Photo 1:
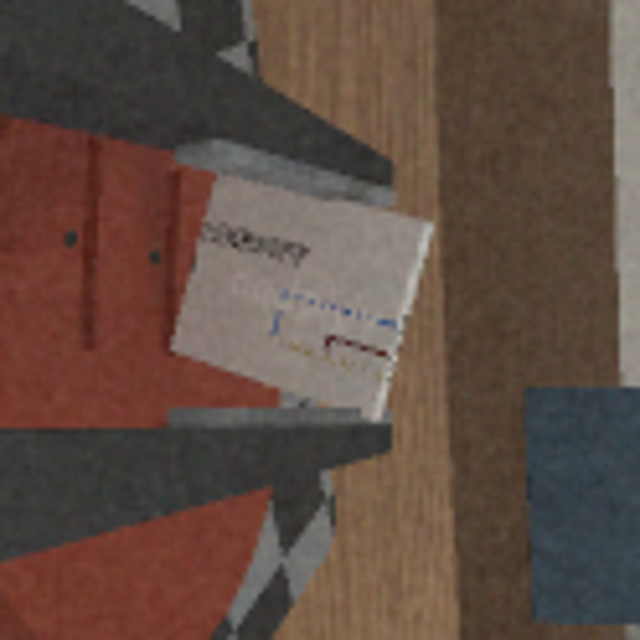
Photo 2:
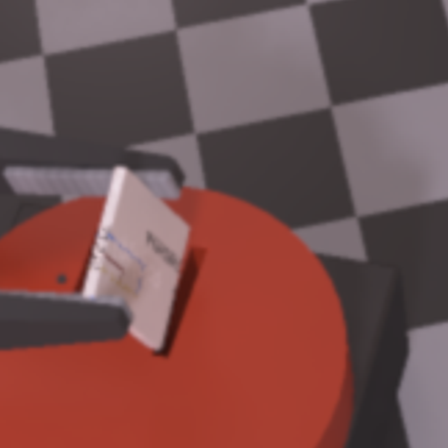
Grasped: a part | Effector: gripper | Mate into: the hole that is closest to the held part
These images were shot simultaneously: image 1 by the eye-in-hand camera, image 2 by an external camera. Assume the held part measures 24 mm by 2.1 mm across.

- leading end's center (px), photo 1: (197, 261)
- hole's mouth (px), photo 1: (172, 261)
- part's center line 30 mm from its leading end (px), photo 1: (389, 317)
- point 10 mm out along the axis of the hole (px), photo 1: (238, 257)
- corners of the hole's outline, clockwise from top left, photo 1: (169, 166), (181, 170), (176, 356), (164, 355)
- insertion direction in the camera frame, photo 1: [-0.98, 0.00, 0.18]
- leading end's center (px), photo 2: (170, 287)
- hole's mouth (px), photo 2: (180, 300)
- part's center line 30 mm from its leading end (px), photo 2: (108, 234)
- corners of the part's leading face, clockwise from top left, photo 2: (179, 226), (190, 227), (160, 349), (150, 348)
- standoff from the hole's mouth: 4.6 mm
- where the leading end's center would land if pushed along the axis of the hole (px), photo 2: (174, 300)
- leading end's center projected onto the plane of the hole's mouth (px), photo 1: (167, 262)
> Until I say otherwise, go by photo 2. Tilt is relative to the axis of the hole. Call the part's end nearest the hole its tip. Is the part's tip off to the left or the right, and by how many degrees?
The right, 15°
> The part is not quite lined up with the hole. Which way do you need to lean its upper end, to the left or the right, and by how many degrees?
To the right, 15°
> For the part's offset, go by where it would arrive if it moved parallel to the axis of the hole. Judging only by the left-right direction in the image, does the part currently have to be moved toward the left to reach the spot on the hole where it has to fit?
No
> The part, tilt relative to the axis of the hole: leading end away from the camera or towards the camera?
away
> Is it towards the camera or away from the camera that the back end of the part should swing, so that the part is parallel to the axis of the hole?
away
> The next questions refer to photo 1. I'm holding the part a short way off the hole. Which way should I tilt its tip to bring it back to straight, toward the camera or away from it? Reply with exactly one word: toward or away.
toward
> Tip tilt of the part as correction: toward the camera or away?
As correction, the tip should be tilted 11° toward the camera.
